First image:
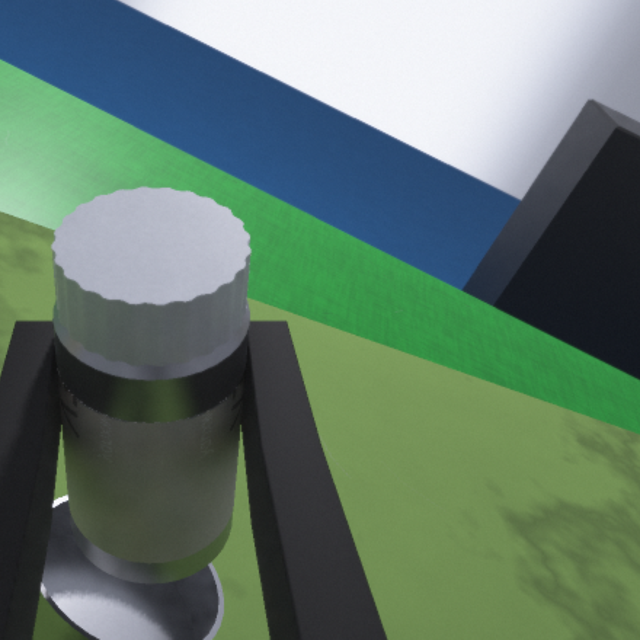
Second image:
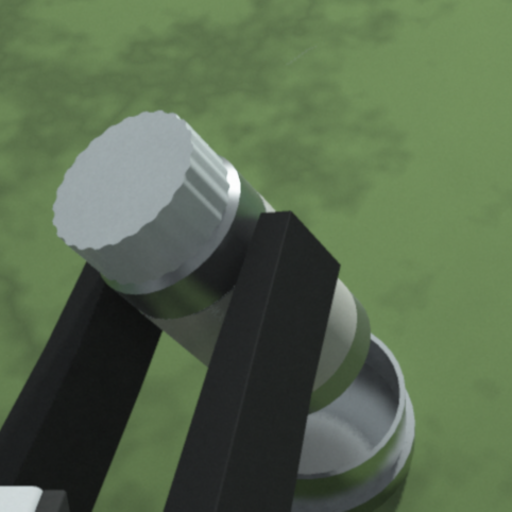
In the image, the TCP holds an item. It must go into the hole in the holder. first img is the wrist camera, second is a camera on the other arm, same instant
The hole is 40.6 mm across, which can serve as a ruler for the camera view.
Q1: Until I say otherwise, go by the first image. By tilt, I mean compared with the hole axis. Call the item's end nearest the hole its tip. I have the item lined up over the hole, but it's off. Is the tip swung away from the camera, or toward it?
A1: Away from the camera.
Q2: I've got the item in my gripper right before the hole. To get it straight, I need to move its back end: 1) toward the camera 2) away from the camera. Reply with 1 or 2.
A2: 2
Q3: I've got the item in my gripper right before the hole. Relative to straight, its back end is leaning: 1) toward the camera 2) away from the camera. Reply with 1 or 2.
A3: 1
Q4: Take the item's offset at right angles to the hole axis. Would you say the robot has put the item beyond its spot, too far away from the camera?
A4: Yes
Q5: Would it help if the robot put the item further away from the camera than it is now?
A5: No
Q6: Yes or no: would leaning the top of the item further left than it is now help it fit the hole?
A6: no
